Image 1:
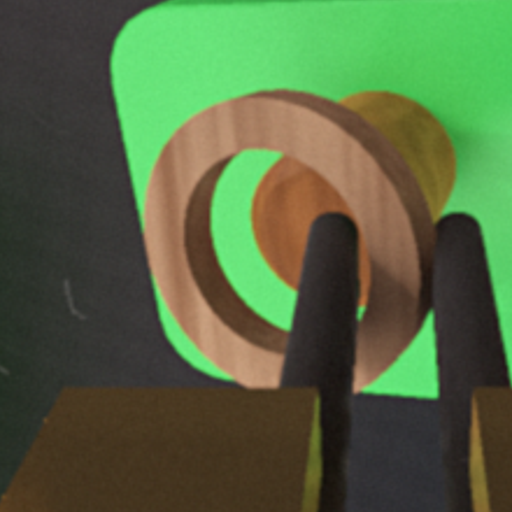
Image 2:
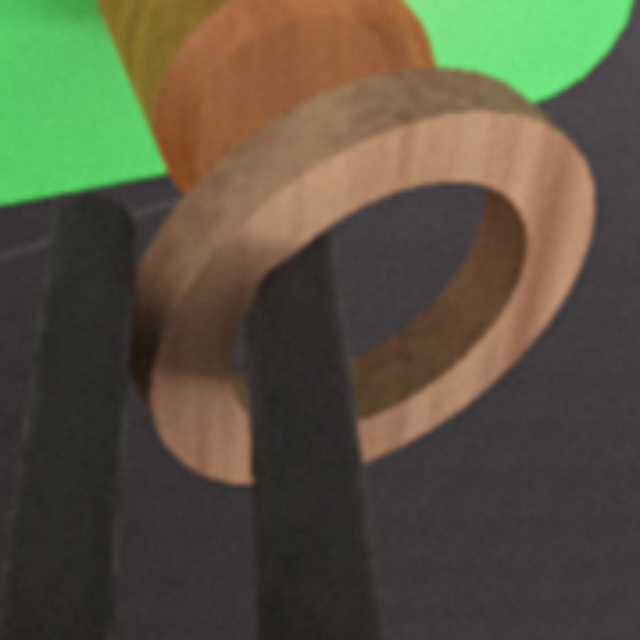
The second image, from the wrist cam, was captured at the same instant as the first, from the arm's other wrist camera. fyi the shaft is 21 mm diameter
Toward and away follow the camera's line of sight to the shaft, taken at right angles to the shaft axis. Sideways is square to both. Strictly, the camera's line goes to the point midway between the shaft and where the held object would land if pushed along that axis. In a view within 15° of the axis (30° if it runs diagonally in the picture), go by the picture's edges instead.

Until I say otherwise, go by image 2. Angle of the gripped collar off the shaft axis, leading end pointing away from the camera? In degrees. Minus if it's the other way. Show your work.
If it were straight, the gripped collar would be seen about 45° from end-on
It's seen about 55° from end-on
Its back end leans 55 - 45 = 10° further from the camera, so its leading end points nearer to the camera
Answer: -10
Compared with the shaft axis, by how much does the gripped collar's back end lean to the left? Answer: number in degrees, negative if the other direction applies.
-6
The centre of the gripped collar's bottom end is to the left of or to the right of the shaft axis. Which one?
left
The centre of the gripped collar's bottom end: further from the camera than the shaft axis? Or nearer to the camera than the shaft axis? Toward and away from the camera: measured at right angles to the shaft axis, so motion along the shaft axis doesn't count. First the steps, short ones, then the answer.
Image 2: leading end at (345, 261), shaft at (307, 119)
Image 1: leading end at (297, 239), shaft at (327, 237)
Let g be the gap along the axis, d the offset away from image 2's camera, and s the offset to the right in image 2
s ≈ -2.5 mm
In image 2 it looks 9.4 mm out along the axis: 0.63 g + 0.78 d + 0.02 s = 9.4
In image 1 it looks 1.9 mm out along the axis: 0.55 g - 0.4 d + 0.74 s = 1.9
Solving: g = 9.8 mm, d = 4.2 mm
Answer: further
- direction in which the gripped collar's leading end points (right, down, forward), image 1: [0.42, -0.25, 0.87]
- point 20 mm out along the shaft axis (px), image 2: (416, 304)
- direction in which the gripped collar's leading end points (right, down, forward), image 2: [-0.41, -0.58, 0.70]
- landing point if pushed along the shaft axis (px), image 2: (297, 175)
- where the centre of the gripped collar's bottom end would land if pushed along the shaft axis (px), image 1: (328, 200)
